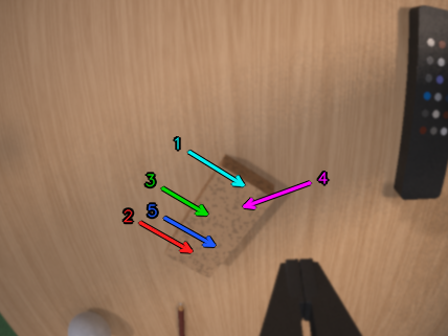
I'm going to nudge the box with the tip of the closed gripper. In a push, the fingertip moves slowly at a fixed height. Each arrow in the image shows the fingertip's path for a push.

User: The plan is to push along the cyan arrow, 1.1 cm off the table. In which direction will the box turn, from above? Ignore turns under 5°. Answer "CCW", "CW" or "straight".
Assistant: CW
